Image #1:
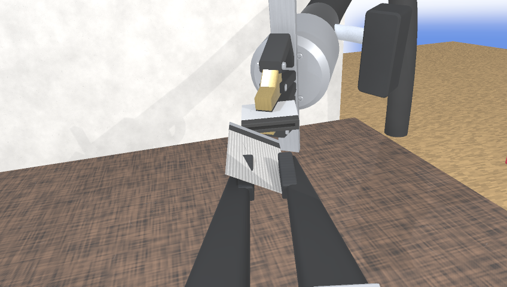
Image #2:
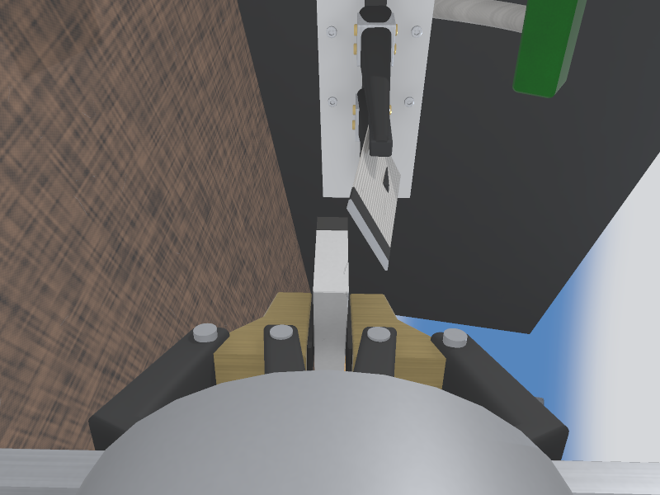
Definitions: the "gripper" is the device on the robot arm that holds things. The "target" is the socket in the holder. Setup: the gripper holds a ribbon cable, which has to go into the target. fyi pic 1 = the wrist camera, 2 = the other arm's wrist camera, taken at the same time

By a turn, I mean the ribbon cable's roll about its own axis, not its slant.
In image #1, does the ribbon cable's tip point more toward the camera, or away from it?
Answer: Away

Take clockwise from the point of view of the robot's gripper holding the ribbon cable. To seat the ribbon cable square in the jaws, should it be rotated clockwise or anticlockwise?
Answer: Anticlockwise

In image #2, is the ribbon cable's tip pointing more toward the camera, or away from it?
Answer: Toward

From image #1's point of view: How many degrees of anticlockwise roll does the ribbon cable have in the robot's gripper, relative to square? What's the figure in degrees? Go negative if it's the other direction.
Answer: -27
